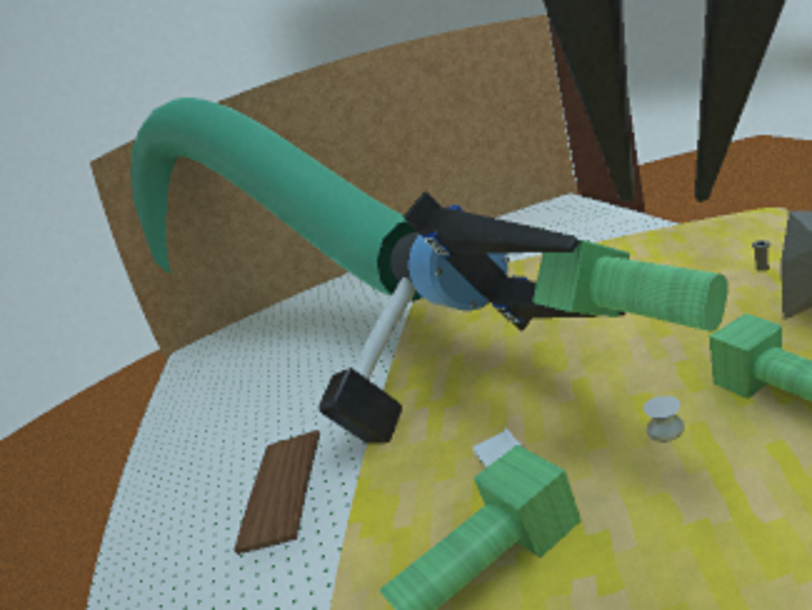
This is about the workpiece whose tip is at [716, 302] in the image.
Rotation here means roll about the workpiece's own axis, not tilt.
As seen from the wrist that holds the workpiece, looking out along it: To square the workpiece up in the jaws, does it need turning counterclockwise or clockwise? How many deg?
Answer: 31 degrees counterclockwise
